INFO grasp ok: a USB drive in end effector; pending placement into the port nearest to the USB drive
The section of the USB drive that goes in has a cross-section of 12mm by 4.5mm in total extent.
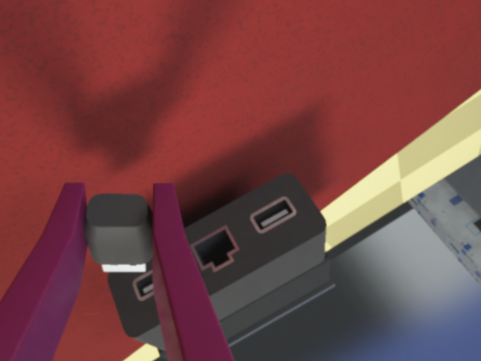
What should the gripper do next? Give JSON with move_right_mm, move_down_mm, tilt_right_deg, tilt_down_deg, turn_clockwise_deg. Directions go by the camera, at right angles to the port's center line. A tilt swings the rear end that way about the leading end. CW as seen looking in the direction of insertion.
{"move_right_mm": 1.2, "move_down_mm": -0.9, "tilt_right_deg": -15, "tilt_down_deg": 6, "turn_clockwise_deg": -23}
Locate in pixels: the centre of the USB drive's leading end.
(124,263)
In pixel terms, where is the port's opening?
(154,280)
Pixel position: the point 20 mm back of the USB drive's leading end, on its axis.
(120,234)
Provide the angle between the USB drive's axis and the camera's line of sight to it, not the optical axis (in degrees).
20
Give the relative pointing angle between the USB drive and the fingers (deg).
70
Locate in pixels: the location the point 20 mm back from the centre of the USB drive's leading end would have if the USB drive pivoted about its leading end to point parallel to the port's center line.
(99,243)
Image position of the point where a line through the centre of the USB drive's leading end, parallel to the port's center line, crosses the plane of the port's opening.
(151,284)
